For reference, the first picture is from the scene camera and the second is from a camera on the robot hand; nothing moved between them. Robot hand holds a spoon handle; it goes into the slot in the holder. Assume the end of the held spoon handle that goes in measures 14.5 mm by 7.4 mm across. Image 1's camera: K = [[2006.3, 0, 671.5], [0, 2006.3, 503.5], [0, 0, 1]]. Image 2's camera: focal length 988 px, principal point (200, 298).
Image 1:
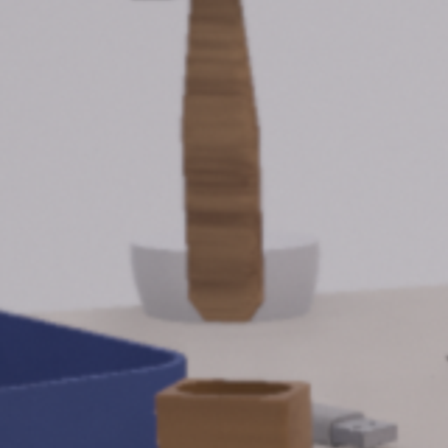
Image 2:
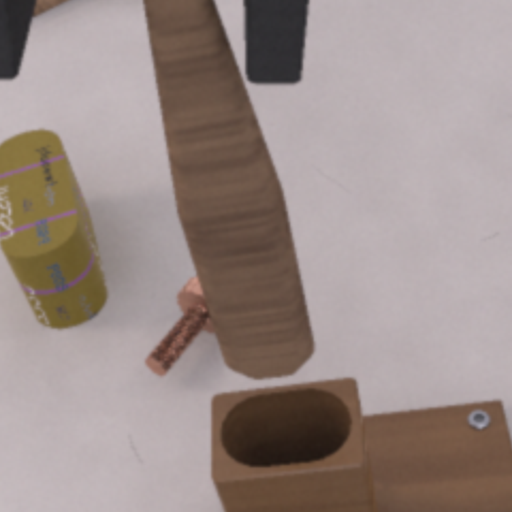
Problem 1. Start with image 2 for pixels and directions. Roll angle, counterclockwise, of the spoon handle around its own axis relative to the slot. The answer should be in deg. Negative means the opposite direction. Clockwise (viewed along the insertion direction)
0
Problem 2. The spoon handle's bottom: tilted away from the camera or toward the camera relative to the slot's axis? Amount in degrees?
0°
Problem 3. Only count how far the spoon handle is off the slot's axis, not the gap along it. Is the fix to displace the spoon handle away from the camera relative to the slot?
No
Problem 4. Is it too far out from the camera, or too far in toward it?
Too far out from the camera, 2.2 mm.
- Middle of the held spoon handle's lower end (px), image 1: (227, 321)
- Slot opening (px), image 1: (234, 388)
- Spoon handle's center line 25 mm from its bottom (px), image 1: (222, 186)
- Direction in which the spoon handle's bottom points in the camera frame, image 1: [-0.02, 0.97, 0.24]
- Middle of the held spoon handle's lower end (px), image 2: (272, 367)
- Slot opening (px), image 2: (285, 427)
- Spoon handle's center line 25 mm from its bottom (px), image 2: (244, 258)
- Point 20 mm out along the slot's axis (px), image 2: (265, 351)
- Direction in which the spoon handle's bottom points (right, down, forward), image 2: [0.21, 0.67, 0.71]
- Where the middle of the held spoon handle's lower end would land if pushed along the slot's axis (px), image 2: (285, 415)
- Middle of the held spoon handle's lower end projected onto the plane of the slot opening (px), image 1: (230, 390)
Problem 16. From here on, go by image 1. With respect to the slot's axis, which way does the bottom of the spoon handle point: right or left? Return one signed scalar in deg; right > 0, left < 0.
0
